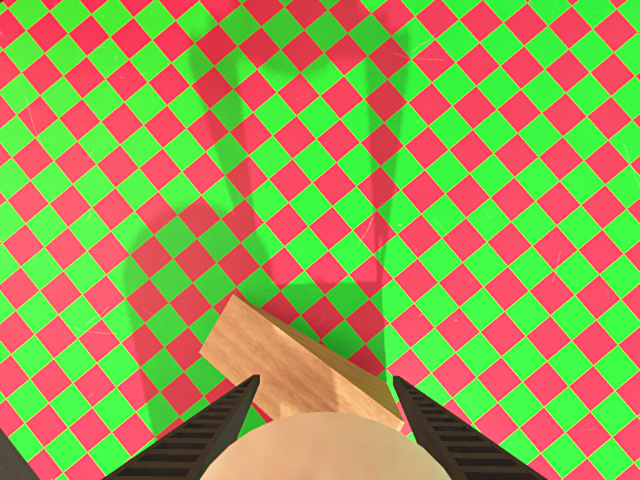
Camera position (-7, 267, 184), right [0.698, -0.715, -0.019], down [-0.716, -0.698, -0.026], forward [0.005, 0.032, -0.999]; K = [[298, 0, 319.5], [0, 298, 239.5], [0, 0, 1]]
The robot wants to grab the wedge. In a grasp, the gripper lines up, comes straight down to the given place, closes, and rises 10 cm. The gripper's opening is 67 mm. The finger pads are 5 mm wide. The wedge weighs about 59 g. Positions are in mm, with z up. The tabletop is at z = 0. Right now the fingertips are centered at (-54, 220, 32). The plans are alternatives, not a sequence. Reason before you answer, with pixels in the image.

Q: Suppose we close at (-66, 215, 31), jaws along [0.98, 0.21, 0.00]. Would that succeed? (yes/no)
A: Open fingertips: (282, 459) and (352, 347)
Their height above the table: 31 mm
Way in: clear.
Between the pads: nothing. They close 1 mm short of it.
Answer: no

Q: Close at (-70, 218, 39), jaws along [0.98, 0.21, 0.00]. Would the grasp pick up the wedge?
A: Open fingertips: (269, 472) and (344, 354)
Their height above the table: 39 mm
Way in: clear.
Between the pads: nothing. They close 11 mm short of it.
Answer: No

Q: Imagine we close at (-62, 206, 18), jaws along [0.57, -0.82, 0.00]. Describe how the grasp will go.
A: Open fingertips: (275, 386) and (395, 407)
Their height above the table: 18 mm
Way in: a finger hits the wedge at (273, 392).
Answer: A finger hits the wedge on the way in.
